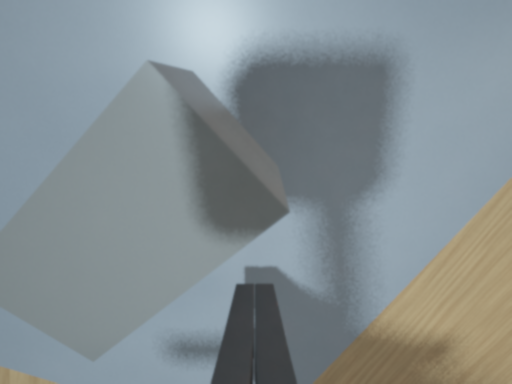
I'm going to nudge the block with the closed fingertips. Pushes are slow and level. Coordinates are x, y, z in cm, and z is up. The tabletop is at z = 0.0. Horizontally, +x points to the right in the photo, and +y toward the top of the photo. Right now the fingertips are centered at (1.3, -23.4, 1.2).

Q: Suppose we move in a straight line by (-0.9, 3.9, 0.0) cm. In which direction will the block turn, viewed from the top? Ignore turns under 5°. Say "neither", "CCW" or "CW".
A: CCW

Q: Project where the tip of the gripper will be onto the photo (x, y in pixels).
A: (218, 180)

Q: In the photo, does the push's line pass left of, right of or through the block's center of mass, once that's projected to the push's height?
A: Right of it
